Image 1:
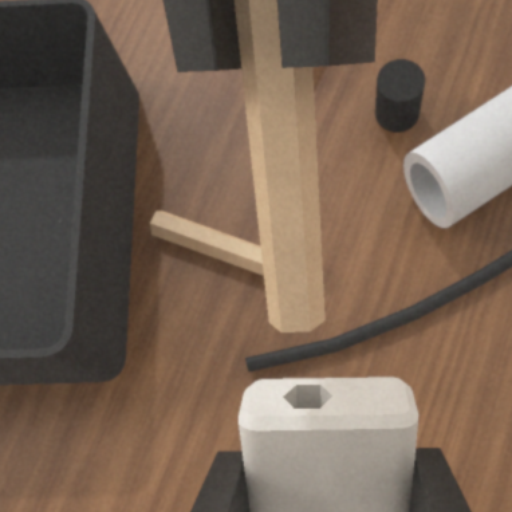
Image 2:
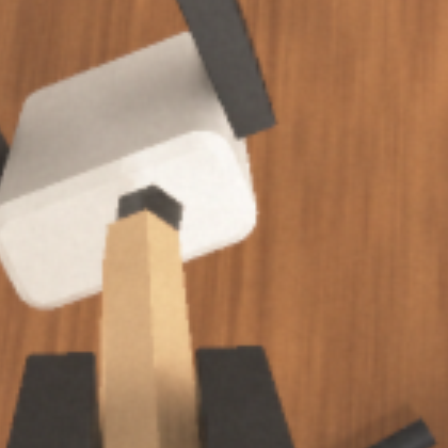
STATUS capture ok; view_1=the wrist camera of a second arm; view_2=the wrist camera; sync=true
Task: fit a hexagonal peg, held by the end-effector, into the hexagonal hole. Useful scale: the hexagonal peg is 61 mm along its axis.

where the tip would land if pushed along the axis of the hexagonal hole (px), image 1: [301, 409]
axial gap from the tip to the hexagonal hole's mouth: 19.6 mm

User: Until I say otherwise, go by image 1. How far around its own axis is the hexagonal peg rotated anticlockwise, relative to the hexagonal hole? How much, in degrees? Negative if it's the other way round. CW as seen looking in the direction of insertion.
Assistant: 0
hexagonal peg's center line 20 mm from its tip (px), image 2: [143, 327]
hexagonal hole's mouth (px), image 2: [149, 217]

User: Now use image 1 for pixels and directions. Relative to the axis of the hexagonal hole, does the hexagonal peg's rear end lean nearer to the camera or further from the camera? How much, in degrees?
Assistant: further, 1°
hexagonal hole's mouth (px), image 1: [307, 396]

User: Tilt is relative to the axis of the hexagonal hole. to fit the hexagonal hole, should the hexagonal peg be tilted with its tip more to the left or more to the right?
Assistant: left

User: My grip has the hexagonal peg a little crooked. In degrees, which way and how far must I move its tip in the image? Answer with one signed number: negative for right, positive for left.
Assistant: 2°
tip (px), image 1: [297, 321]

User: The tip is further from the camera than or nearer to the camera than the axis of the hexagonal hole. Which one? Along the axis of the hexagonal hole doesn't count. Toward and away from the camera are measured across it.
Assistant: nearer

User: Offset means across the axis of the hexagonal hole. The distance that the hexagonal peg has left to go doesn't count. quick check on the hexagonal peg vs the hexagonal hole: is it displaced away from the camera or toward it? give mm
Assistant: toward the camera, 4.9 mm
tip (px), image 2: [140, 246]
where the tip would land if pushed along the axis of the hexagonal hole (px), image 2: [143, 184]
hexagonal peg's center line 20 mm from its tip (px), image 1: [288, 208]
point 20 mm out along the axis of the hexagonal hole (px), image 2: [147, 284]
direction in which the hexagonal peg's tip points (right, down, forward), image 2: [-0.01, -0.40, 0.92]
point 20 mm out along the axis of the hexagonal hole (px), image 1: [304, 308]
